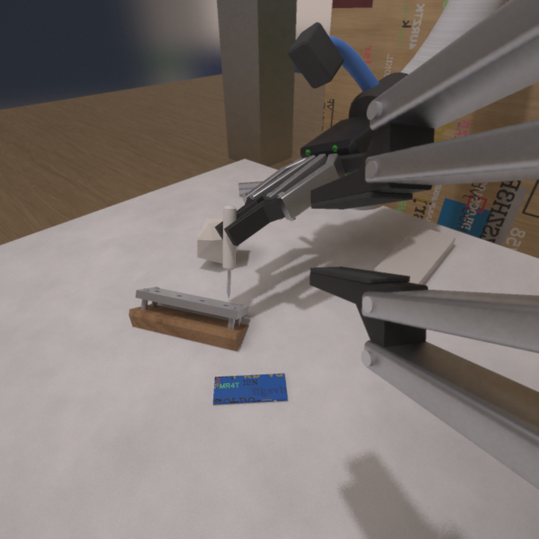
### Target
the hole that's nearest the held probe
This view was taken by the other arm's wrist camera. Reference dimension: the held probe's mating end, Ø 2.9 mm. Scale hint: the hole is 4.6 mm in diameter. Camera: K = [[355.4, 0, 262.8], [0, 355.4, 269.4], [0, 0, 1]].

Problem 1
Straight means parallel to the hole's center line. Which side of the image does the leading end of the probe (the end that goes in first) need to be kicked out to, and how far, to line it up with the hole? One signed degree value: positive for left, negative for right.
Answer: 7°

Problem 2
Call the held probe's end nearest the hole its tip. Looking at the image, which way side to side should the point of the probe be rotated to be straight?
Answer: Left

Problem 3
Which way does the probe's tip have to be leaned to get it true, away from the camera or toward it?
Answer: Toward

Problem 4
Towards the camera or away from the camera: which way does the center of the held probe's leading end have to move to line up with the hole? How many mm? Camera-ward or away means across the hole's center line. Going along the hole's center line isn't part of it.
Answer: Hard to tell from this view: probably between 3.0 mm towards and 14.0 mm away. I'd look again from closer, or from another side.

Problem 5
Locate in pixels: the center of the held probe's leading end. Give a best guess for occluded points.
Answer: [228, 298]

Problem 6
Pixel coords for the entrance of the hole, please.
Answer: [226, 305]

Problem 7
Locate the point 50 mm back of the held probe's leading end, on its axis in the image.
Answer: [229, 233]

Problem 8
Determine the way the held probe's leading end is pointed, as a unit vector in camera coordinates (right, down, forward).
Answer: [-0.03, 0.98, 0.20]

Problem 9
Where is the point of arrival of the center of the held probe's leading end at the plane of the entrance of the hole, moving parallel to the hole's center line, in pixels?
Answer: [227, 306]
